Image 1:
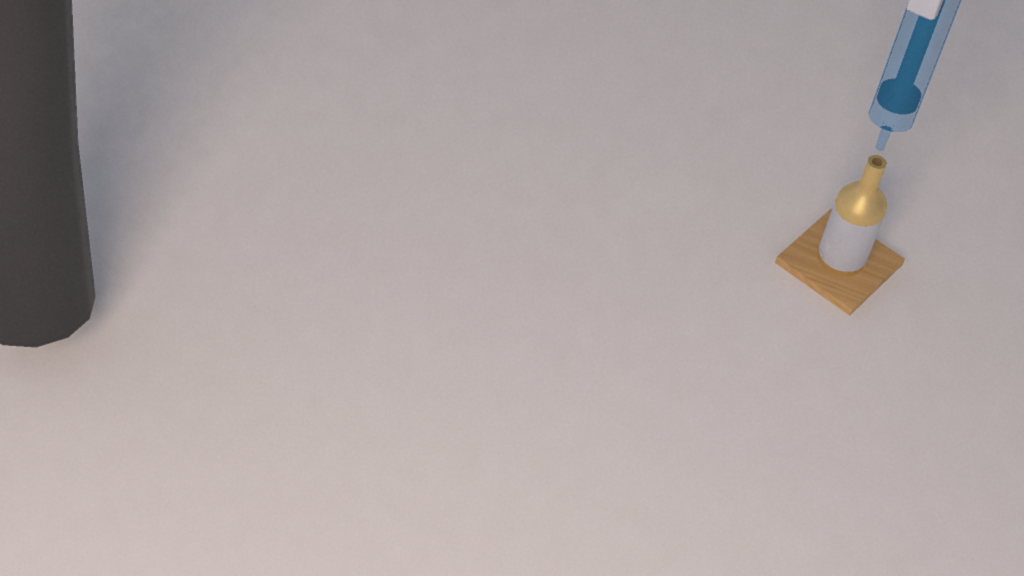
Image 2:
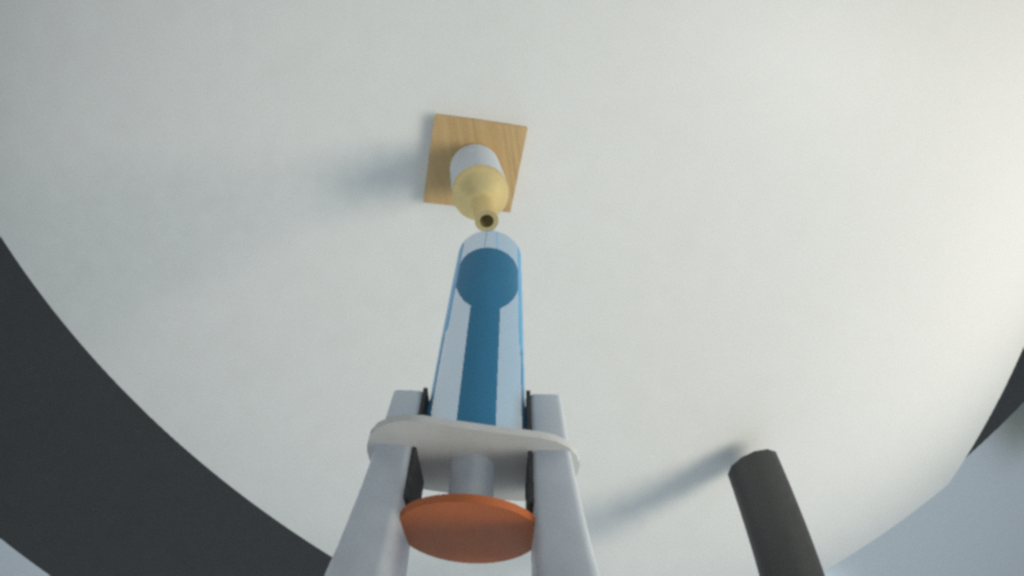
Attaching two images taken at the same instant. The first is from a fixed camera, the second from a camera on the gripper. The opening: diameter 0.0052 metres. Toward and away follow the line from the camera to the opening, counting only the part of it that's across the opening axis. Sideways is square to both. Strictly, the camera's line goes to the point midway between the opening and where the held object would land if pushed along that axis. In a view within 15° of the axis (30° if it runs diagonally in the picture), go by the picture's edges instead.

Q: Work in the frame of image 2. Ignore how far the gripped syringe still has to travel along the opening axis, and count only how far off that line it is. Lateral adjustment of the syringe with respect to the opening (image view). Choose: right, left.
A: Left
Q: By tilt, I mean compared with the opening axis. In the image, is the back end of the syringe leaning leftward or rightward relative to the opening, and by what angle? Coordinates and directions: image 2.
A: Leftward, 8°
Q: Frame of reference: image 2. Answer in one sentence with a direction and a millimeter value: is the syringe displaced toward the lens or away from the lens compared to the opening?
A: It is displaced 1.2 mm away from the lens.
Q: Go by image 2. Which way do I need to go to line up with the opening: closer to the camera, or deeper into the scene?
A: Closer to the camera.
